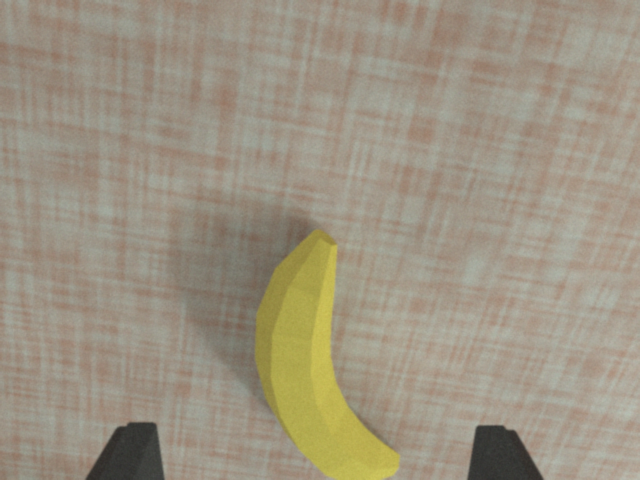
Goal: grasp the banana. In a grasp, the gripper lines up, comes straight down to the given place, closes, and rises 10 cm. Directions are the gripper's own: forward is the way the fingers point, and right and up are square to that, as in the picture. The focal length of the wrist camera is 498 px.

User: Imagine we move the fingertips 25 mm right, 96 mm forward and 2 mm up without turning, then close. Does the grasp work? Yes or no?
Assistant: No
